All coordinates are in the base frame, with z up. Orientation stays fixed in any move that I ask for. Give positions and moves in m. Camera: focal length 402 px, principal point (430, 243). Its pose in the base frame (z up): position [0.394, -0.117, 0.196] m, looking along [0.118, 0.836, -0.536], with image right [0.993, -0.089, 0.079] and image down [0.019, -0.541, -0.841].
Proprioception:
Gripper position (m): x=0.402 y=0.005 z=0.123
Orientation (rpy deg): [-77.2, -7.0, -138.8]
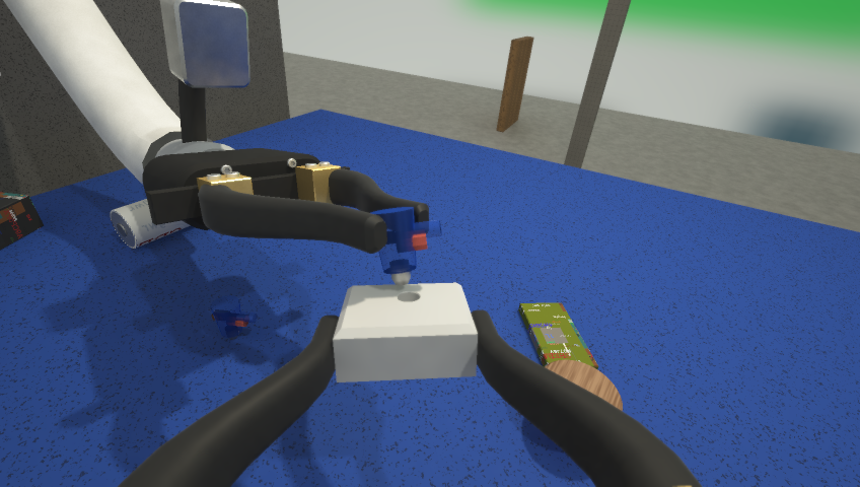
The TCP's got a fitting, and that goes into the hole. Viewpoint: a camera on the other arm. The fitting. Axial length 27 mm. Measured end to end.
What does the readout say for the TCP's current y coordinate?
0.005 m

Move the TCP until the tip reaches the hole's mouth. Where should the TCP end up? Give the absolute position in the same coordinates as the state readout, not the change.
x=0.404 y=-0.001 z=0.122
